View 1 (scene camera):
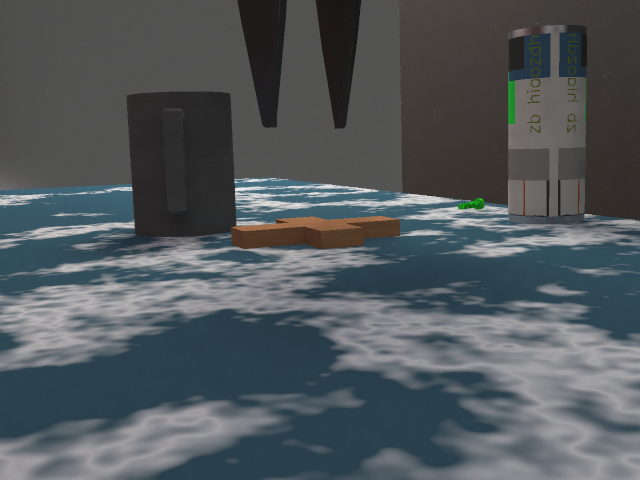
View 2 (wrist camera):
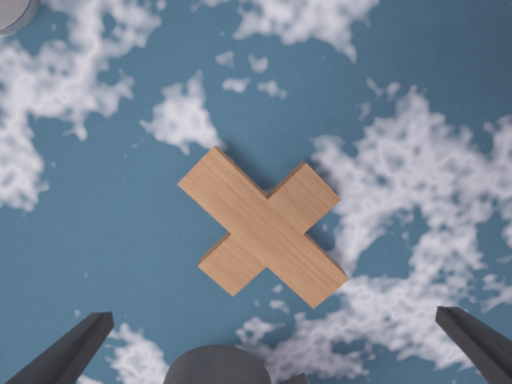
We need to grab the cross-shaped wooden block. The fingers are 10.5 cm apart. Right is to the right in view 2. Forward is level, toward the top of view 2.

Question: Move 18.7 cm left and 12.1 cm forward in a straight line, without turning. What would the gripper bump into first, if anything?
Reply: The can
